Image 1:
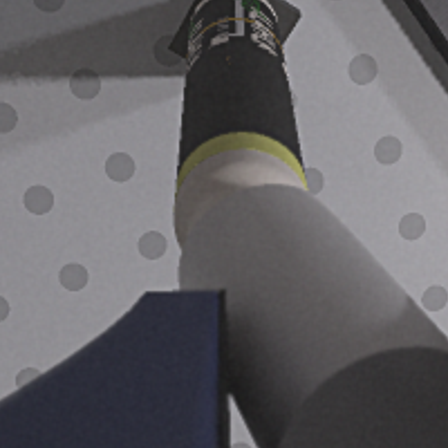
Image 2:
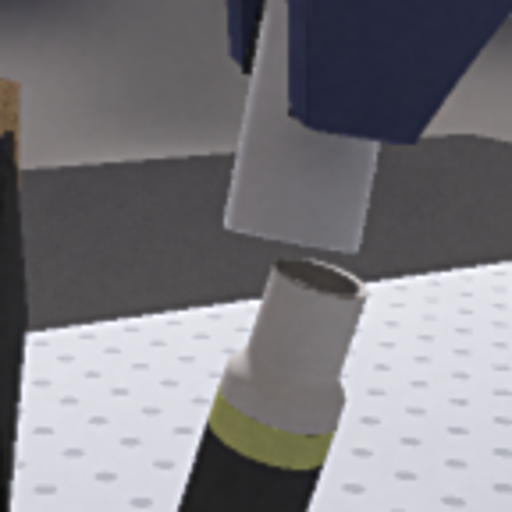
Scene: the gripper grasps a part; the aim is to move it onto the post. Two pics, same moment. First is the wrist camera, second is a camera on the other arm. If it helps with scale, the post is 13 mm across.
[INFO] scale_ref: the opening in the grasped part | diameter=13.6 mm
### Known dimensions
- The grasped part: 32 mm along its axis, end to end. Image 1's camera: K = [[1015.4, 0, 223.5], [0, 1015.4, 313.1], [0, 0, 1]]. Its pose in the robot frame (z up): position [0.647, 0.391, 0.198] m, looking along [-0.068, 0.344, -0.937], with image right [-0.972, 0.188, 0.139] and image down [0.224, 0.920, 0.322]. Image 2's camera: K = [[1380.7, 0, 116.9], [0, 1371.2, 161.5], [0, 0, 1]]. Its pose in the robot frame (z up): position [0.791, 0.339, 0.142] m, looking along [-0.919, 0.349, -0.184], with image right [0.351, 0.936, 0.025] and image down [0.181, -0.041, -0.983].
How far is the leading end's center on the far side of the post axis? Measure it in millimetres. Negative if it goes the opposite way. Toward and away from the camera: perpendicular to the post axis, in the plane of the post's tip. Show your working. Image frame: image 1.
Image 1: leading end at (262, 263), post at (245, 289)
Image 2: leading end at (290, 239), post at (321, 277)
Let g be the gap along the axis, d the offset away from image 1's camera, and s the offset to the right in image 1
s ≈ 1.9 mm
In image 1 it looks -2.6 mm out along the axis: 0.51 g + 0.86 d - 0.01 s = -2.6
In image 2 it looks 3.3 mm out along the axis: 0.95 g + 0.14 d + 0.27 s = 3.3
Solving: g = 3.7 mm, d = -5.2 mm
Answer: -5.2
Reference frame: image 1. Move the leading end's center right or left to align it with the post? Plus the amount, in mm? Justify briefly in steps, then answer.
Leading end at (262, 263), post at (245, 289)
Gap along the axis ≈ 3.7 mm
Pushed straight on, it lands at (260, 246)
Its miss has a component of 17.9 px right
Scale that way ≈ 9.34 px/mm
Offset = 17.9 / 9.34 = 1.9 mm
Answer: left, 1.9 mm
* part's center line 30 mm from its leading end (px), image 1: (378, 433)
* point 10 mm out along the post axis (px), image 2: (345, 207)
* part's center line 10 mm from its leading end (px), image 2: (304, 165)
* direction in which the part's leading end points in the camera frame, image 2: [-0.18, 0.98, 0.01]
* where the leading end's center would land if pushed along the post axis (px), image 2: (281, 264)
